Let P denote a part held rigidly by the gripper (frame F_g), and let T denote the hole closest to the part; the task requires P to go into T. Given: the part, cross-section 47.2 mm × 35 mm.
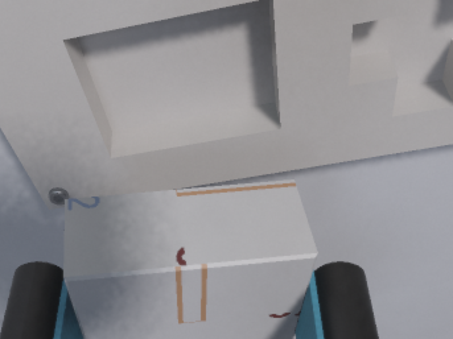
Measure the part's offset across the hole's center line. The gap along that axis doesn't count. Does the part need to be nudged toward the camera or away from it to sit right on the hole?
Toward it

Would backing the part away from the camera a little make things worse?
Yes

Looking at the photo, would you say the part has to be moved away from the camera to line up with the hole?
No

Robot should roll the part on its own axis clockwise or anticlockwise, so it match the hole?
anticlockwise

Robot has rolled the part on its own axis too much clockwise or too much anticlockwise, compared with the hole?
clockwise

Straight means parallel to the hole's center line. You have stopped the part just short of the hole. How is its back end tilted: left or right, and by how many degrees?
Right, 4°

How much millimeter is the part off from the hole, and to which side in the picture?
1.3 mm to the left
